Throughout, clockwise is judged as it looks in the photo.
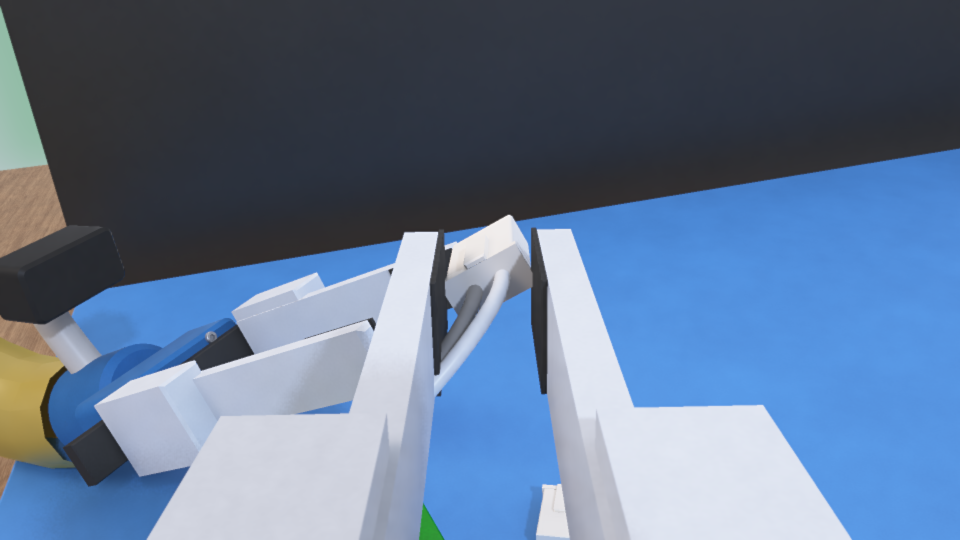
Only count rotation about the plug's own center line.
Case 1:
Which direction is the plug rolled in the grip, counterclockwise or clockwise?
counterclockwise
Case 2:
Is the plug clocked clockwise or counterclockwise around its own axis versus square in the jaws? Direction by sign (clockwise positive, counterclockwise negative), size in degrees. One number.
-29
